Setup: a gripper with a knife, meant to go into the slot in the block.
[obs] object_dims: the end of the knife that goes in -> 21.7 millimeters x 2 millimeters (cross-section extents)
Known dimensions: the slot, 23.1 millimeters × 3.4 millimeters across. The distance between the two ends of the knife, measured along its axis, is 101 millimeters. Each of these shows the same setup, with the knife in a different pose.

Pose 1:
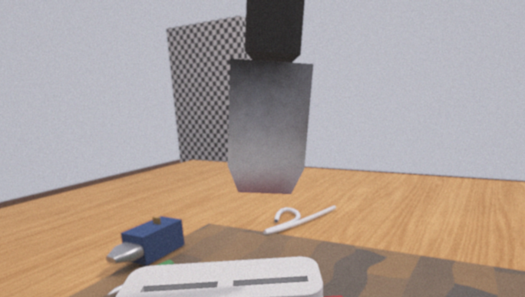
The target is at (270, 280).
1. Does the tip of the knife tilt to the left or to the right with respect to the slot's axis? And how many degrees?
left, 6°
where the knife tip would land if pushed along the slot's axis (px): (269, 276)
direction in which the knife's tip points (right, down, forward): [-0.06, 0.95, 0.30]

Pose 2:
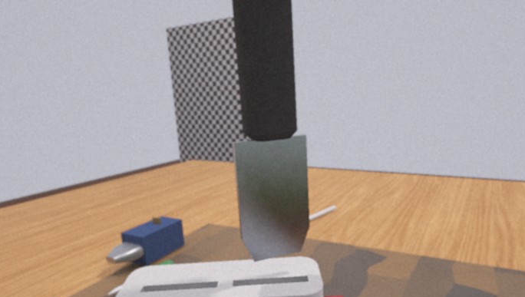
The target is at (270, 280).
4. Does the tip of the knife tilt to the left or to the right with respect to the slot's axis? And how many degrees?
0°
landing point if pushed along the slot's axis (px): (278, 275)
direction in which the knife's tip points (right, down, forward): [0.06, 0.97, 0.25]

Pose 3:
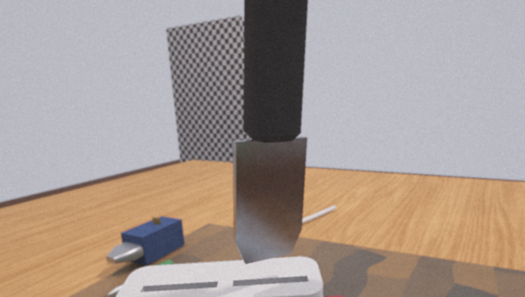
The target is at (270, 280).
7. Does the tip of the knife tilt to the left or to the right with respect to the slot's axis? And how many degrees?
left, 5°
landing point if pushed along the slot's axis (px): (269, 280)
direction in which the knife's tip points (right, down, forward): [-0.03, 0.95, 0.30]

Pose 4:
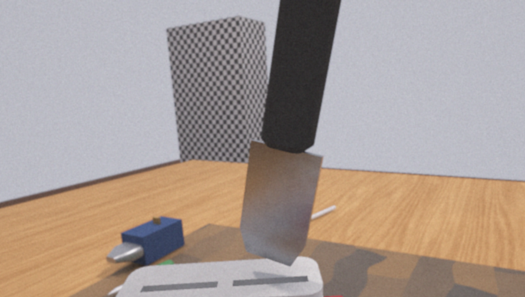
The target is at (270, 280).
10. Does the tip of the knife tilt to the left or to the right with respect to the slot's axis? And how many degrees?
left, 11°
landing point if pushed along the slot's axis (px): (269, 271)
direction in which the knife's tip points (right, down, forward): [-0.15, 0.93, 0.33]

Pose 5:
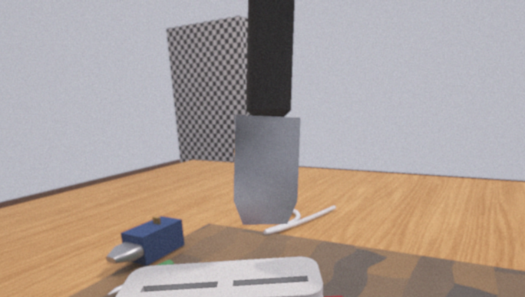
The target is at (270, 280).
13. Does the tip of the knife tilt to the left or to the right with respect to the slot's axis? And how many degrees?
left, 5°
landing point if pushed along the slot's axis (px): (266, 253)
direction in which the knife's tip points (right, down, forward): [-0.03, 0.99, 0.13]

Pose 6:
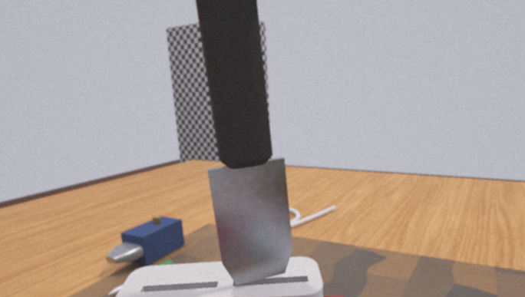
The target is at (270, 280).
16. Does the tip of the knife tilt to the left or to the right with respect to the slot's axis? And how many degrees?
right, 3°
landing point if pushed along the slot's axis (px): (260, 281)
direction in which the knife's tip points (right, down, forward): [0.10, 0.95, 0.29]

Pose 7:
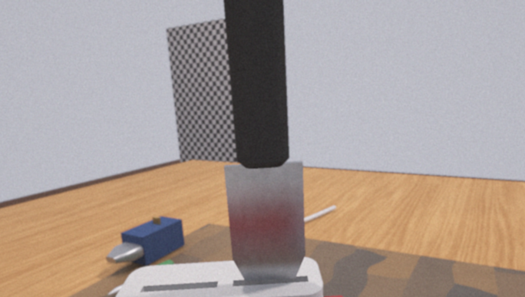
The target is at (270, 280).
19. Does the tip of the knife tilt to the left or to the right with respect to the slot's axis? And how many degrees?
0°
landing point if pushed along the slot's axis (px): (270, 280)
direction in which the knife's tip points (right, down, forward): [0.05, 0.95, 0.30]

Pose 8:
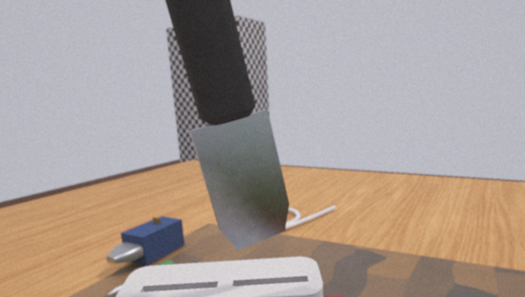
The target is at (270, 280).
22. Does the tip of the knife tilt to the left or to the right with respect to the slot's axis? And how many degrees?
right, 10°
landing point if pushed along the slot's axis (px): (264, 281)
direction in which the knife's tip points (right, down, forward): [0.22, 0.92, 0.31]
